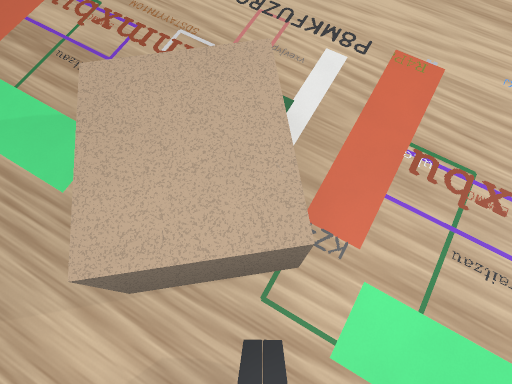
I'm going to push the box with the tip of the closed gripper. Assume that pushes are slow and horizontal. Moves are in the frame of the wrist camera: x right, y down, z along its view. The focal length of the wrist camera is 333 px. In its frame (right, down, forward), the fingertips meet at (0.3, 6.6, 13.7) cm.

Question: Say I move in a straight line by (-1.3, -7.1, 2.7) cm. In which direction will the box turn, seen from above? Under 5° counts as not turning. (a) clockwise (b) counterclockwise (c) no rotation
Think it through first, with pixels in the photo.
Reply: The push goes from (262, 351) to (234, 182).
In the photo, it goes mostly up.
The center of mass is at (196, 172). Projected to the push's height, it's at (202, 184).
The push's line passes right of the center of mass.
Pushing up, right of the center of mass, turns it counterclockwise.
Answer: b

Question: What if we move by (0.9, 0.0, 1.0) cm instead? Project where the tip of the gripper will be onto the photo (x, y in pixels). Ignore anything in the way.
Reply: (281, 341)
